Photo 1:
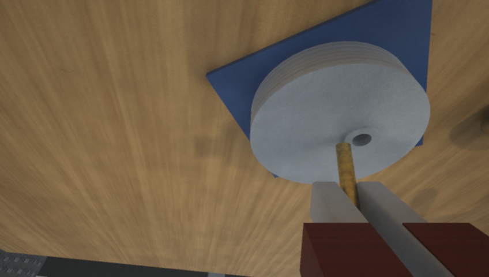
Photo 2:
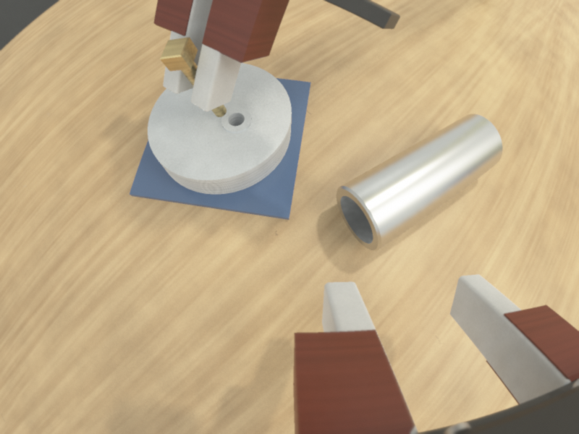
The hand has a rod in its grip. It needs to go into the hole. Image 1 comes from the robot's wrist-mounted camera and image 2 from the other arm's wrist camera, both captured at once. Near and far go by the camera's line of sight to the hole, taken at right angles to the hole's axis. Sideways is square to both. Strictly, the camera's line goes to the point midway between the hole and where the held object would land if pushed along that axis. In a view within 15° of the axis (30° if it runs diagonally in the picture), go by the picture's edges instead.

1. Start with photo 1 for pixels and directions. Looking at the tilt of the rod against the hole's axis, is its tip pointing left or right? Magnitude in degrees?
Right, 9°
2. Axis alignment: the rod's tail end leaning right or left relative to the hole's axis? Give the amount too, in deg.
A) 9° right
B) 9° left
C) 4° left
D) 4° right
B
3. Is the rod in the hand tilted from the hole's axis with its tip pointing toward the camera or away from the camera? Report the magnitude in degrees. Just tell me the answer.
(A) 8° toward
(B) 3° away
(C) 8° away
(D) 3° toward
A
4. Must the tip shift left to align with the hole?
No
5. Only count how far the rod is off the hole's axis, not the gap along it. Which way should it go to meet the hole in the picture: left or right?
Right
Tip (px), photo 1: [342, 146]
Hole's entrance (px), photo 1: [361, 140]
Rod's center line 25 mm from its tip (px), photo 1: [349, 195]
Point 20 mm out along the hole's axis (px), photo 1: [375, 174]
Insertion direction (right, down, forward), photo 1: [0.05, -0.72, 0.70]
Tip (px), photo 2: [220, 111]
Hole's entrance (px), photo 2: [236, 119]
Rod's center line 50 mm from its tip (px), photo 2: [180, 56]
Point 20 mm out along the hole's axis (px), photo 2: [230, 96]
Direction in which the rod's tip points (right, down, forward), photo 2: [0.16, 0.17, 0.97]
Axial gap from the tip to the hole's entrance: 2.6 mm
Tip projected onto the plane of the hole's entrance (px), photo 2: [221, 114]
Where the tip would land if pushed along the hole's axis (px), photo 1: [341, 142]
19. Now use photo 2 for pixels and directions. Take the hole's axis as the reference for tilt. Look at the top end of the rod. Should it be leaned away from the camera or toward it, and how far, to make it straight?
Away from the camera, 4 degrees
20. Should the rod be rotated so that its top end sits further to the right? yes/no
yes
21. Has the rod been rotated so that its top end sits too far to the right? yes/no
no
